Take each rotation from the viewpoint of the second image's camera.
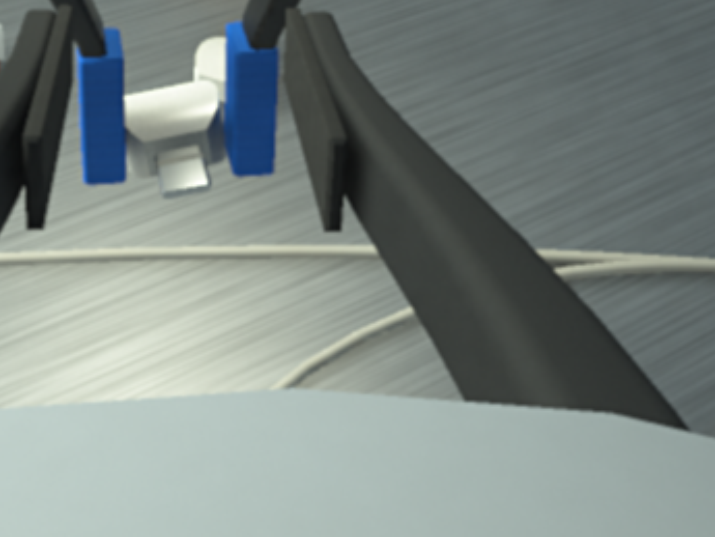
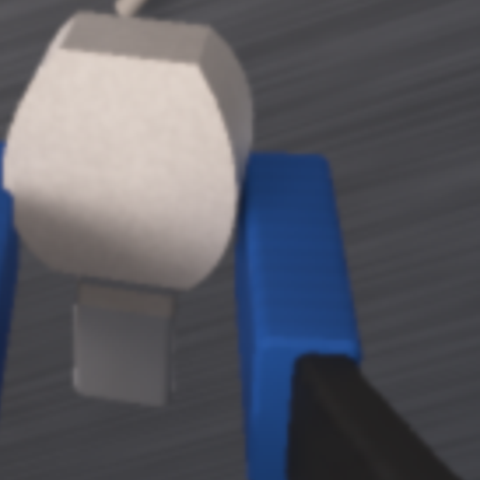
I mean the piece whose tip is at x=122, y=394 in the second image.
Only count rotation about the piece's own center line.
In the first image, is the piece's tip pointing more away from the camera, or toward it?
Toward

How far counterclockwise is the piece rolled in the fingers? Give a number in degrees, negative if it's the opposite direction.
-10
